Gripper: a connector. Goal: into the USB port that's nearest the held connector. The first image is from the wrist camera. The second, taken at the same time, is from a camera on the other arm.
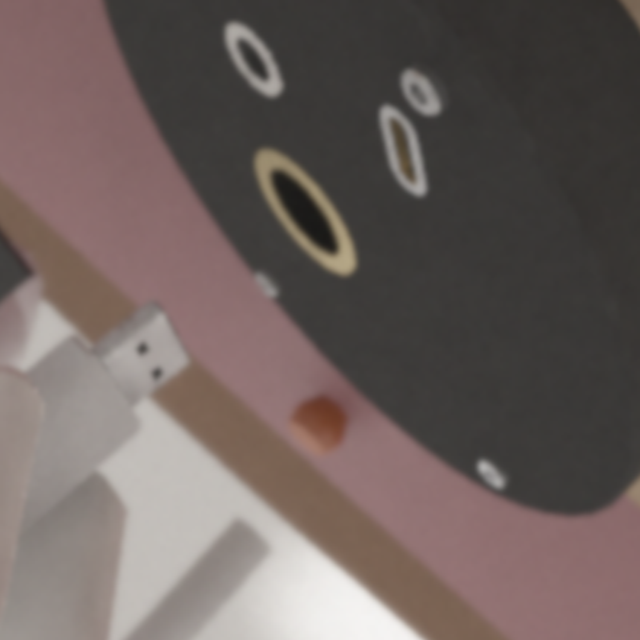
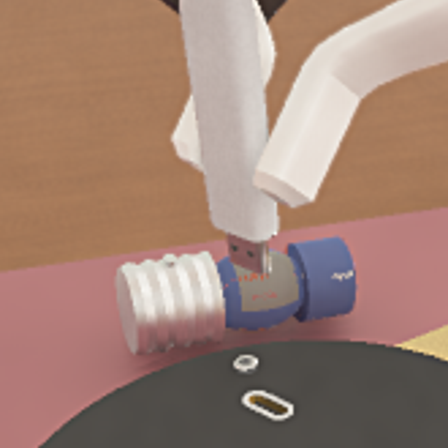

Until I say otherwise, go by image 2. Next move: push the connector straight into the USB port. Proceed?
Yes. It's lined up and straight, so guide it straight in.
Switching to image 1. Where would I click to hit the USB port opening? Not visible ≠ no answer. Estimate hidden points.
(403, 151)
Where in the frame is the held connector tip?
(171, 329)
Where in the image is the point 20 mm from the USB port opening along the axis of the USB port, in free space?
(238, 275)
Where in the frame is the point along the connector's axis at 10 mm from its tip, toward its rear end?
(83, 402)
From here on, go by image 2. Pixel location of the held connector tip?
(250, 266)
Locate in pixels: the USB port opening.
(268, 404)
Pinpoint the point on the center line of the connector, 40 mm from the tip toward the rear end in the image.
(217, 12)
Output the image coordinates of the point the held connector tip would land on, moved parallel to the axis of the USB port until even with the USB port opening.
(268, 404)
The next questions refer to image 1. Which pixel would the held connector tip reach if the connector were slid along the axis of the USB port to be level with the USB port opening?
(403, 151)
